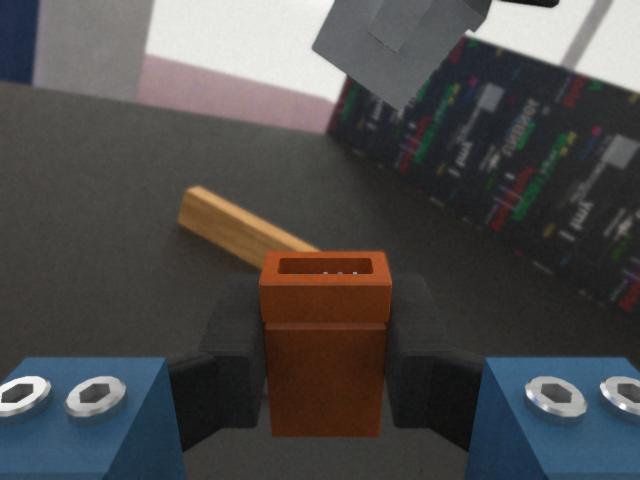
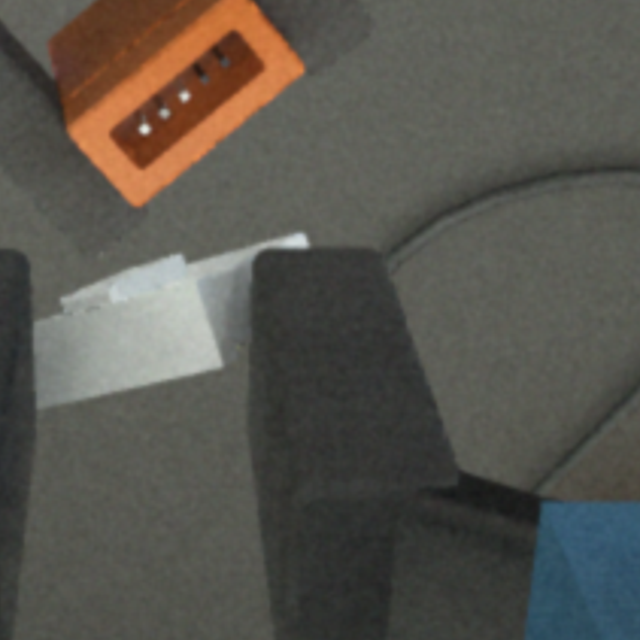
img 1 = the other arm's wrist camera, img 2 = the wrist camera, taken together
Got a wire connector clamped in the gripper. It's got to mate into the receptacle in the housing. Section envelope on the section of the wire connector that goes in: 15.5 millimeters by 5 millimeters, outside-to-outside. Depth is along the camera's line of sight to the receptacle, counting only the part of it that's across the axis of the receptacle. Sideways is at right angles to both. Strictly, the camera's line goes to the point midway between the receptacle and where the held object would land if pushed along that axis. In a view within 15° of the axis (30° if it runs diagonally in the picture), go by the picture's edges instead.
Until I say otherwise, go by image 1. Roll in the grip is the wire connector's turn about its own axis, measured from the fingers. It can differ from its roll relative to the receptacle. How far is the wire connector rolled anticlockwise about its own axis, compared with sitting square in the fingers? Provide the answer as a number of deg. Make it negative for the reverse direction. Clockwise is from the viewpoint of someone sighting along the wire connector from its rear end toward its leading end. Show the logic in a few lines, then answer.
Across its leading end, its midline runs from (315, 41) to (404, 104)
Square in the fingers, that would run from (325, 35) to (395, 113)
So it's rolled about 22° anticlockwise
=> 22
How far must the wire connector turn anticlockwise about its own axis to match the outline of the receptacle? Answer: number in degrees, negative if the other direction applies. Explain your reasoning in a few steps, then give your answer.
Across its leading end, its midline runs from (315, 41) to (404, 104)
Matched to the receptacle, that would run from (311, 49) to (405, 96)
So it's rolled about 16° clockwise
=> 16
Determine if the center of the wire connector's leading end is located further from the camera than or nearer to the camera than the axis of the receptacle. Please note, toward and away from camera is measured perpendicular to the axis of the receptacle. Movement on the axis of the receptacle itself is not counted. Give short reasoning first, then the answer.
Image 1: leading end at (360, 73), receptacle at (325, 265)
Image 2: leading end at (227, 287), receptacle at (187, 100)
Let g be the gap along the axis, d the offset away from image 1's camera, and s the offset to the right in image 1
s ≈ 4.9 mm
In image 1 it looks 27.6 mm out along the axis: 0.86 g + 0.52 d - 0.02 s = 27.6
In image 2 it looks 13.6 mm out along the axis: 0.31 g + 0.94 d + 0.13 s = 13.6
Solving: g = 29.8 mm, d = 4.0 mm
=> Further
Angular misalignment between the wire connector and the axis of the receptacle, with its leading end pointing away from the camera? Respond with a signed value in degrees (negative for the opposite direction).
31
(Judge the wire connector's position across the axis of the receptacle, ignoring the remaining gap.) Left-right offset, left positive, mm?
-4.9 mm
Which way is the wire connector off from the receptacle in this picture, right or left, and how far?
Right, 4.9 mm
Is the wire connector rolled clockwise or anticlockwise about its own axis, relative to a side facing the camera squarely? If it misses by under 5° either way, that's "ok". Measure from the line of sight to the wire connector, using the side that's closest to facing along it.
ok
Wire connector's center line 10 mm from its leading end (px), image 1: (398, 14)
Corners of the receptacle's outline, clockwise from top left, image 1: (280, 257), (370, 257), (373, 274), (277, 274)
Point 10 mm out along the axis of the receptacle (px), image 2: (205, 131)
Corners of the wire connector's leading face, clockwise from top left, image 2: (136, 278), (305, 230), (327, 297), (156, 339)
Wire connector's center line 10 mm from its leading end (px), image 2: (157, 322)
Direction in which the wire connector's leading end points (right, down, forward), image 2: [0.55, -0.14, 0.83]
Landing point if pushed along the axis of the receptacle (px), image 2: (169, 161)
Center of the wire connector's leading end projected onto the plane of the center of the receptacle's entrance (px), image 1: (354, 255)
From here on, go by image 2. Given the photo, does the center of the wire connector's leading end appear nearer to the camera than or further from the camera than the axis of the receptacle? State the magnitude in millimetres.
4.7 mm further
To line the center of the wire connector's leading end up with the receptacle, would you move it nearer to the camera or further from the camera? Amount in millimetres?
4.7 mm nearer
